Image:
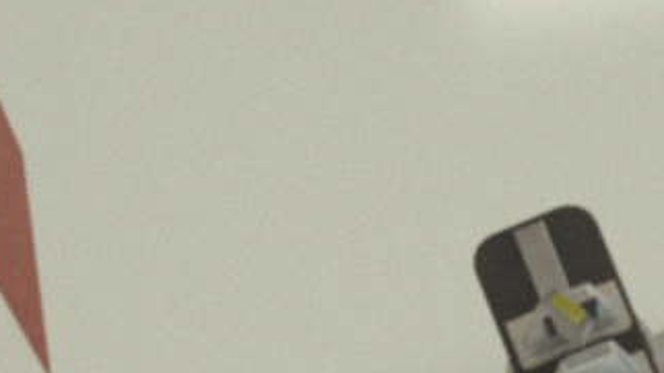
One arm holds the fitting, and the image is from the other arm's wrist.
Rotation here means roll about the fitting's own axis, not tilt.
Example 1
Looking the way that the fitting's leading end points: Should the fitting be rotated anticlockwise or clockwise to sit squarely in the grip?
anticlockwise
